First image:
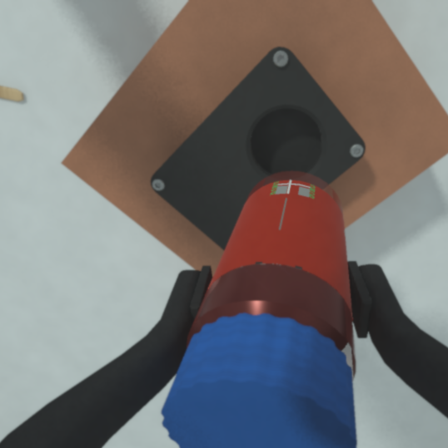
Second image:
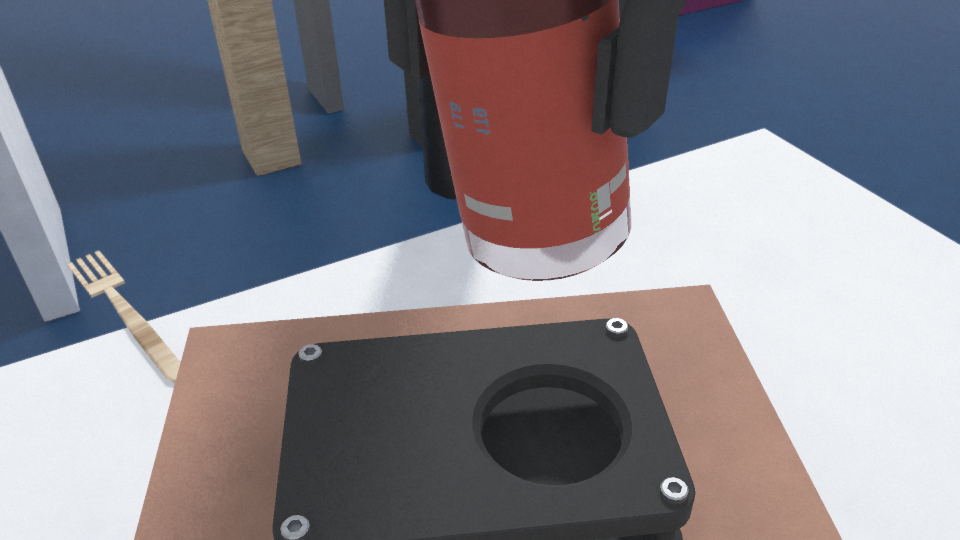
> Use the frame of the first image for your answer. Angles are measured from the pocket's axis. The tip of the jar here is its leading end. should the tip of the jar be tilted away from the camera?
yes
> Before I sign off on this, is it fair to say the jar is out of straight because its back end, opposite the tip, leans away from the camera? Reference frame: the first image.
Yes
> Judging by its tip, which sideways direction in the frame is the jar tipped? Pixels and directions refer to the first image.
Right
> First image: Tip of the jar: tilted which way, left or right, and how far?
8° to the right
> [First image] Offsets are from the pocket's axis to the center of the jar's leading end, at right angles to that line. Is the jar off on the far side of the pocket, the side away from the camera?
Yes
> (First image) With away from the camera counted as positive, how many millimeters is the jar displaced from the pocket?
6.1 mm
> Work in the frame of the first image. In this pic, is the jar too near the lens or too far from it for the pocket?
Too far
